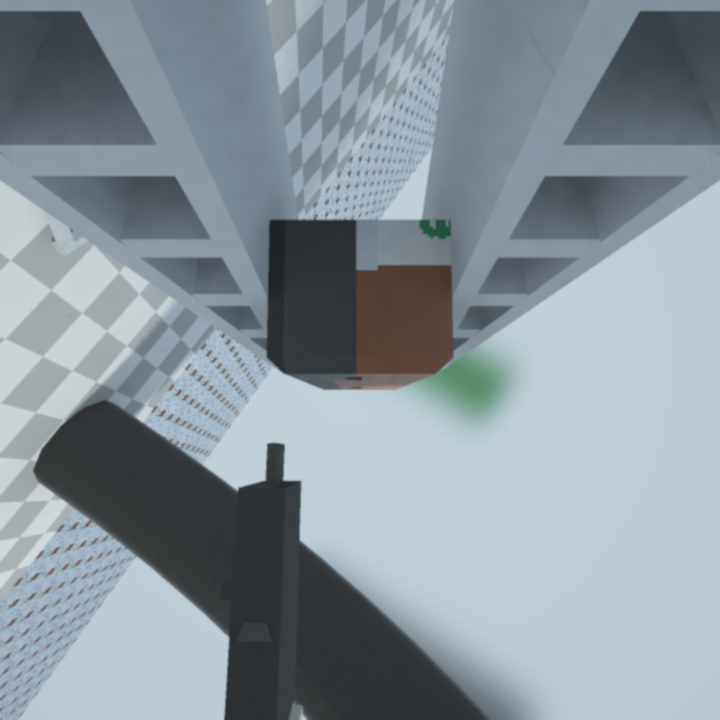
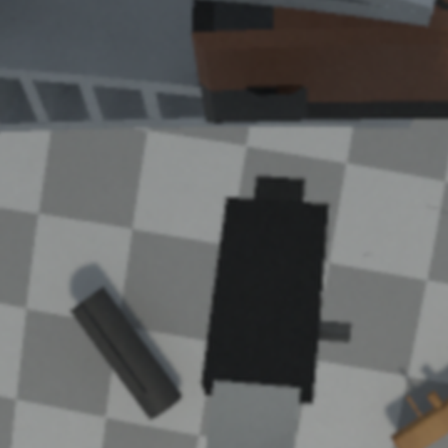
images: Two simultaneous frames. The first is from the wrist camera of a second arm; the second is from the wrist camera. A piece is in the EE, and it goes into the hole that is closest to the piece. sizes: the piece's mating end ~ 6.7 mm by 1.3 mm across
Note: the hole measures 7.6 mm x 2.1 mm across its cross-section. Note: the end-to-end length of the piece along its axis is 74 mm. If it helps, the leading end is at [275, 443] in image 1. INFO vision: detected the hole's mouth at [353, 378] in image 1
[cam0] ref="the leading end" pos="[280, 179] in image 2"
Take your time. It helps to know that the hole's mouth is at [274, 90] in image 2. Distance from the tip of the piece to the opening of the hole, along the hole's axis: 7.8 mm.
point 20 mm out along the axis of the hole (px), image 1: [353, 548]
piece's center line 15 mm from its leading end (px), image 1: [269, 576]
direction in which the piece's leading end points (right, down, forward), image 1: [0.01, -0.98, 0.21]
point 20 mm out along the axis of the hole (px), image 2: [277, 223]
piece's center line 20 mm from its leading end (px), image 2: [266, 315]
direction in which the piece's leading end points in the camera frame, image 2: [0.11, -0.91, 0.39]
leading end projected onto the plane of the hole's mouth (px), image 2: [279, 131]
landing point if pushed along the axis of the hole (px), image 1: [276, 378]
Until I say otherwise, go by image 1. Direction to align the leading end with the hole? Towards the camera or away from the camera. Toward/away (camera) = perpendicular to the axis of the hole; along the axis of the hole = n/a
towards
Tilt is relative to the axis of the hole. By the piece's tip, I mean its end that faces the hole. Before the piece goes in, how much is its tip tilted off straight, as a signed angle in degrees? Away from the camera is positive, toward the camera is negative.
+6.2°
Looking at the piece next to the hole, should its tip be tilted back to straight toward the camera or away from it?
Its tip should be tilted back toward the camera.
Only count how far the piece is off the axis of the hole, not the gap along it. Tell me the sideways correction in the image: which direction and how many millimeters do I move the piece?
Right, 9.4 mm
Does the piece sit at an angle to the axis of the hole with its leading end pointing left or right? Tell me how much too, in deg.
1.0° right
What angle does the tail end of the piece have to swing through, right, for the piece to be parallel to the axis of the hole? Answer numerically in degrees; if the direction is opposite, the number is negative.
1.0
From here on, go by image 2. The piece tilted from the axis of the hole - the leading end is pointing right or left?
right
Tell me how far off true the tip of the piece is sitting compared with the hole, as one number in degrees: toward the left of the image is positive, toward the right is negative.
-6.3°
